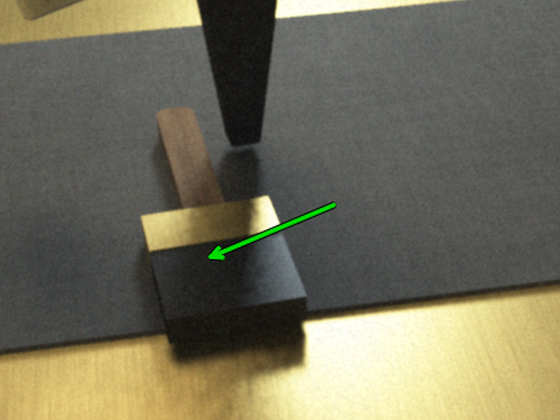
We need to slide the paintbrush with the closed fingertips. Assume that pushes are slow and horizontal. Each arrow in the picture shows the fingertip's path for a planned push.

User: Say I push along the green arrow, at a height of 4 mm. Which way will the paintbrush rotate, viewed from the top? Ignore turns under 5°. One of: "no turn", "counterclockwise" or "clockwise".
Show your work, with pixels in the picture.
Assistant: The push goes from (334, 205) to (211, 256).
In the picture, it goes mostly left.
The center of mass is at (209, 228).
The push's line passes below the center of mass.
Pushing left, below the center of mass, turns it clockwise.
Answer: clockwise
